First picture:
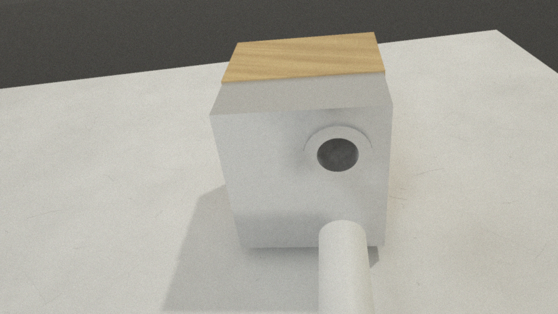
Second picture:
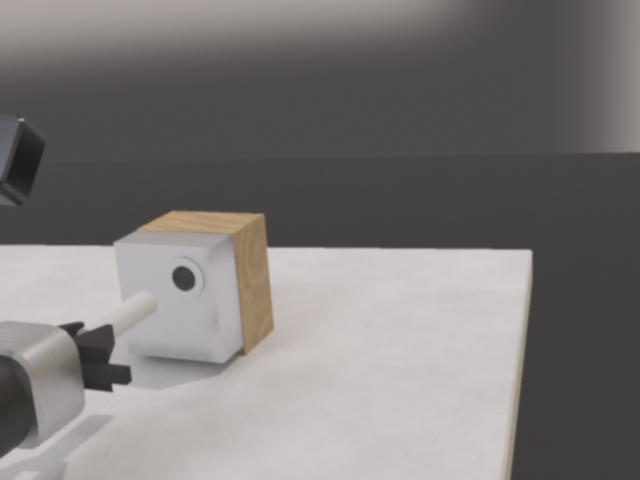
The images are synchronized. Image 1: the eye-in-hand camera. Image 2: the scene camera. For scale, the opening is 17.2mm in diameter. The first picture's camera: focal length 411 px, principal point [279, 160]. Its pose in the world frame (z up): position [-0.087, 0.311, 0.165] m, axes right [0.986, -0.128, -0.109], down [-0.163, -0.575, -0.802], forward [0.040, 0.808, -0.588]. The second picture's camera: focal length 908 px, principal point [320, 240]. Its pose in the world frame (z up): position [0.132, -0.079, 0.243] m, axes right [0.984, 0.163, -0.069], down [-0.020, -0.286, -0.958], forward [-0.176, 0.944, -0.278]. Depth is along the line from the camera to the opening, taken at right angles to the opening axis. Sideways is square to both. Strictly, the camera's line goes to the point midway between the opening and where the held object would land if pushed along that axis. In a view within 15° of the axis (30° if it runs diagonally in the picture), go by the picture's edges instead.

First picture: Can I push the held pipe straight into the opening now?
Yes. It's lined up and straight, so slide it straight in.
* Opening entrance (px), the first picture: [337, 155]
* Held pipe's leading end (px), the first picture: [342, 236]
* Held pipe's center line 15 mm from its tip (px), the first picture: [344, 274]
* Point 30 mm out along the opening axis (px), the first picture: [340, 205]
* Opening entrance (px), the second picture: [183, 278]
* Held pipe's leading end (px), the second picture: [146, 303]
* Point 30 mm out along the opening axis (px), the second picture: [159, 294]
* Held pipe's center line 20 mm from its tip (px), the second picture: [127, 315]
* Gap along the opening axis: 44.9 mm
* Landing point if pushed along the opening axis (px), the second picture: [183, 278]
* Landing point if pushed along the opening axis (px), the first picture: [337, 155]
